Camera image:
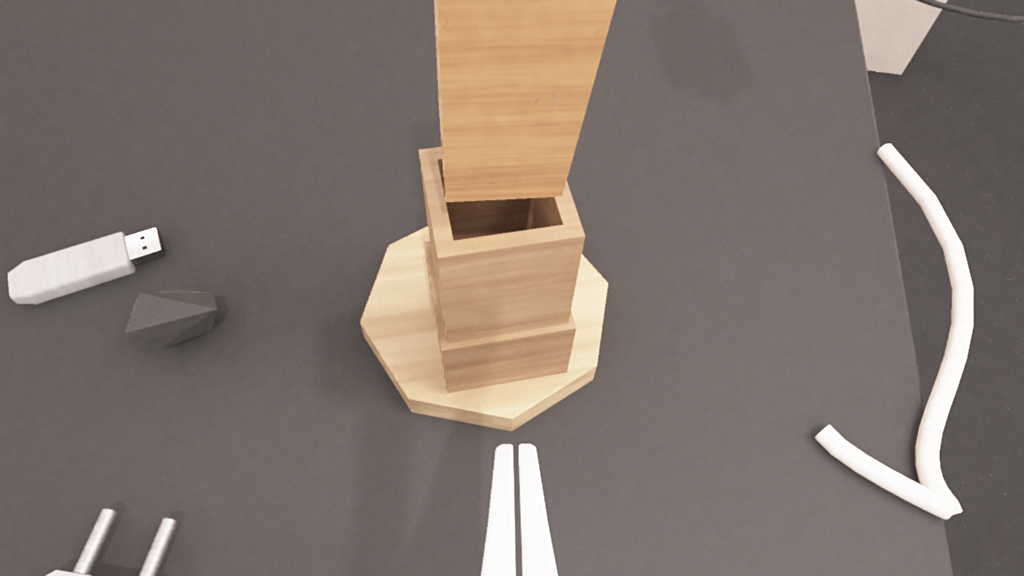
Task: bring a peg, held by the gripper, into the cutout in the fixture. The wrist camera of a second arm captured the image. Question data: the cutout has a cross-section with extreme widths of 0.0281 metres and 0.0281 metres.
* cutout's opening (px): (498, 191)
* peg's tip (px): (499, 149)
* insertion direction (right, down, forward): [-0.03, 0.55, 0.83]
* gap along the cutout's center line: 1.49 cm
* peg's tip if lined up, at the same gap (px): (498, 149)
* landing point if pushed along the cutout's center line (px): (498, 191)
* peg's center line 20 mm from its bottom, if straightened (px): (500, 83)
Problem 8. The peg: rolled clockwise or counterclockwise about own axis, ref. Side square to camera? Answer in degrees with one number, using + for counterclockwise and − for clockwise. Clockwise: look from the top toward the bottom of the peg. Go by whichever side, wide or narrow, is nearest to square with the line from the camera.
10
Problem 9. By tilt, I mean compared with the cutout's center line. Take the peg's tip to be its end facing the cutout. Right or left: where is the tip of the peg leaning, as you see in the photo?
left
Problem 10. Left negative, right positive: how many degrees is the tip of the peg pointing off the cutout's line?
-3°
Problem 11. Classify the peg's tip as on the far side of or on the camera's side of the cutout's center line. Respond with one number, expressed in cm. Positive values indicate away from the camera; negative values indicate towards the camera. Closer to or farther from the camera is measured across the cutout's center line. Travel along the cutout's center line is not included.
0.00
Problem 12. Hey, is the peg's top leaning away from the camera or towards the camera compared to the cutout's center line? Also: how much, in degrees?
11° towards
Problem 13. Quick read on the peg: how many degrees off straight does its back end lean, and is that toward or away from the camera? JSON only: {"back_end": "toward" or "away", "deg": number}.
{"back_end": "toward", "deg": 11}
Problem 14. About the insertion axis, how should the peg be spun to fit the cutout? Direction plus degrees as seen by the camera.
CCW 6°
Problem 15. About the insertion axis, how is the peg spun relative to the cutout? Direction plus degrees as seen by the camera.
CW 6°
